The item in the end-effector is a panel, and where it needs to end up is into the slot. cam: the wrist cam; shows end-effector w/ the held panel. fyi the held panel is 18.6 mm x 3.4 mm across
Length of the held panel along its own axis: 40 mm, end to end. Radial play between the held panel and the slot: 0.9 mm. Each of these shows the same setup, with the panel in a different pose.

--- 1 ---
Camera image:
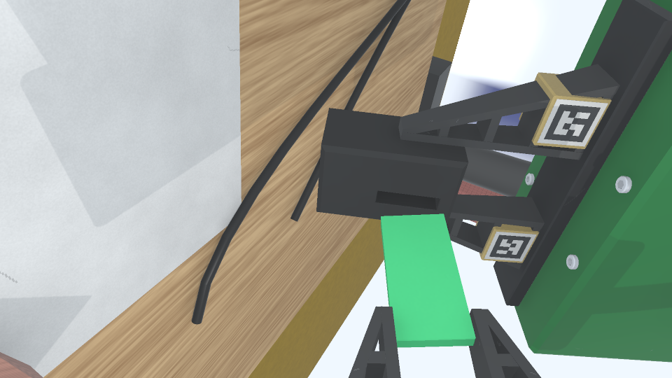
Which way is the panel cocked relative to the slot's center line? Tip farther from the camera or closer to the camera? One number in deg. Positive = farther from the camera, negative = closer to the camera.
-3

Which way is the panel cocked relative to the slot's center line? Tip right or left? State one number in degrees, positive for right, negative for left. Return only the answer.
-5

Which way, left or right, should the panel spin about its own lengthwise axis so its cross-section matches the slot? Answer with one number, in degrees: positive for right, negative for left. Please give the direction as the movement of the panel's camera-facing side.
+8
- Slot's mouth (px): x=407, y=200
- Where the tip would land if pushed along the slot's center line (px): x=410, y=192
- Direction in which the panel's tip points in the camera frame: [0.00, -0.66, 0.75]

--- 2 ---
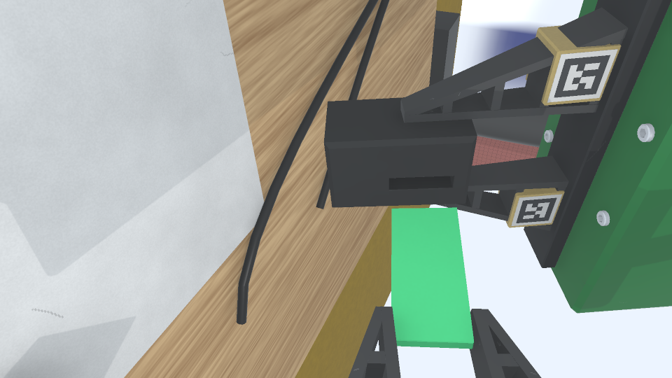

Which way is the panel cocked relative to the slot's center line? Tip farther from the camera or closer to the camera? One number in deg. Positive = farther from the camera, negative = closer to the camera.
-3

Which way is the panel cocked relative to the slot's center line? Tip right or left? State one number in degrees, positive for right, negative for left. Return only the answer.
+4

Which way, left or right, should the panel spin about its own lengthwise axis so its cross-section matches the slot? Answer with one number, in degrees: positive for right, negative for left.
+2
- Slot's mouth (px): x=421, y=183
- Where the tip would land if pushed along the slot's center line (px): x=418, y=179
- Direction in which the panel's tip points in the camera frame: [0.09, -0.73, 0.68]

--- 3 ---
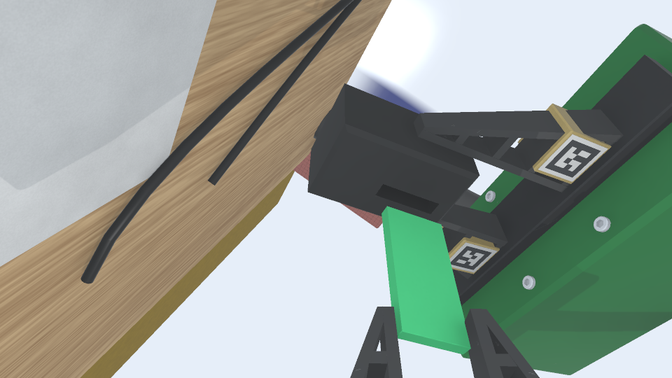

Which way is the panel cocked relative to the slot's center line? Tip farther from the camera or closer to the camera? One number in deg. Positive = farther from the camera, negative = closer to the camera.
+1

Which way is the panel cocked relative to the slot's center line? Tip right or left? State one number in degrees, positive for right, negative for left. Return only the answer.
0

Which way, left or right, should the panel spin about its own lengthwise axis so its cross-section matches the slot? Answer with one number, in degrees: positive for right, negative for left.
0
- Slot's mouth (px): x=407, y=200
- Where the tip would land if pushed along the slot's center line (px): x=408, y=198
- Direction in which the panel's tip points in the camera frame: [0.00, -0.66, 0.75]

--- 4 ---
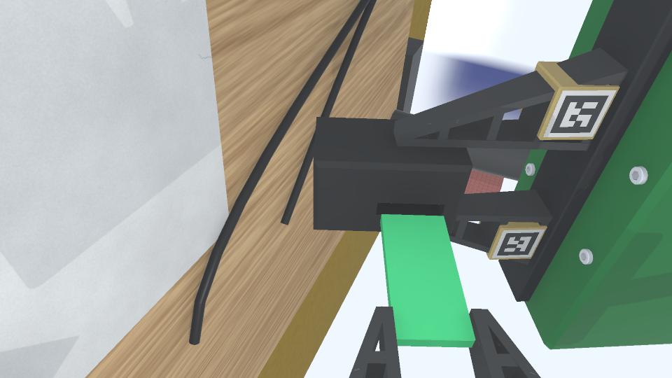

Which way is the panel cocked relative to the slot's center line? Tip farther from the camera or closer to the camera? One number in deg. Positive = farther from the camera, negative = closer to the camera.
0

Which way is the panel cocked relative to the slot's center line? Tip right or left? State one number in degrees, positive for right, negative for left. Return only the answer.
0

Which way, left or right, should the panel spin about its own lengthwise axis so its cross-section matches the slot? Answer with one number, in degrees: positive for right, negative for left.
0
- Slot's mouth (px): x=410, y=210
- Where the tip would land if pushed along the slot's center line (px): x=410, y=210
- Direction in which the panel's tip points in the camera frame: [0.00, -0.66, 0.75]

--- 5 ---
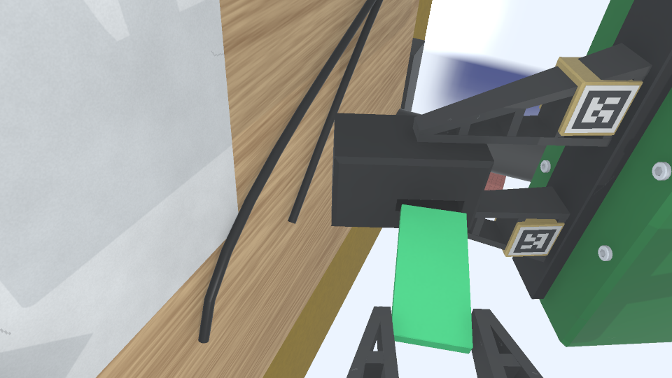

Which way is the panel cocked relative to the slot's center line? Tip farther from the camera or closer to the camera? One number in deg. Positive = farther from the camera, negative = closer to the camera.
-3

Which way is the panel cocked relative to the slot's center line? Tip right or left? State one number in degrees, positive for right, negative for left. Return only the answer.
+11

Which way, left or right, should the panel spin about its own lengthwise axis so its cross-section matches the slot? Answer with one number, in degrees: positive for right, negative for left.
0
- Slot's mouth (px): x=429, y=206
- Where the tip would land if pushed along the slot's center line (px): x=430, y=201
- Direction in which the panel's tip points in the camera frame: [0.16, -0.72, 0.67]

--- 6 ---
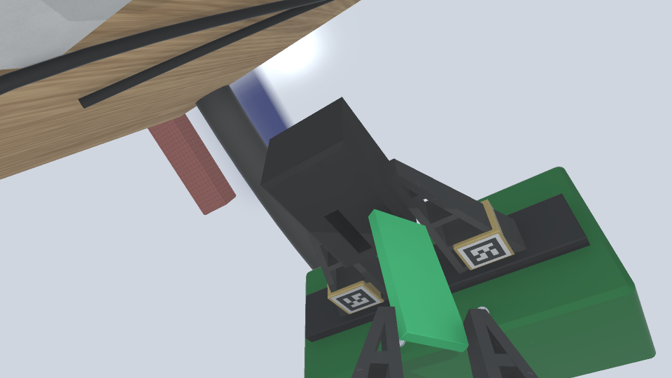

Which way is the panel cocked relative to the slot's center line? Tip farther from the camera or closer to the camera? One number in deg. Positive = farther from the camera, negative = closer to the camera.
+1

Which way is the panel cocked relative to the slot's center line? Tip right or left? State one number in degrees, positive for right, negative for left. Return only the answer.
-7

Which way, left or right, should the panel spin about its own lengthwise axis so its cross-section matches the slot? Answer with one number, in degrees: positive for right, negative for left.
+28
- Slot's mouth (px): x=349, y=232
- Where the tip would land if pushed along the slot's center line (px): x=396, y=218
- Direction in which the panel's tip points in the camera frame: [-0.12, -0.64, 0.76]

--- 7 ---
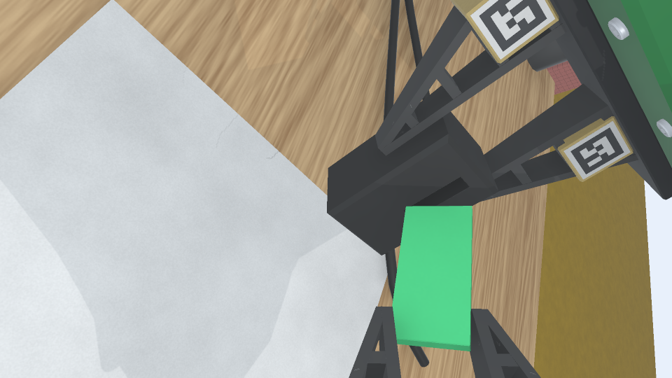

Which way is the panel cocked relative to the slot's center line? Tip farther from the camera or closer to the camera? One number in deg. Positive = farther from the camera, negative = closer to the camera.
-4

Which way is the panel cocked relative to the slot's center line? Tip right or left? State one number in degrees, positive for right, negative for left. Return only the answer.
+14

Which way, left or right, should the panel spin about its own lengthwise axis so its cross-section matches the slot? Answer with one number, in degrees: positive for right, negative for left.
-27
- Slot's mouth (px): x=435, y=199
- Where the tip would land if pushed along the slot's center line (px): x=435, y=194
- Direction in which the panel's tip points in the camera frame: [0.21, -0.75, 0.63]
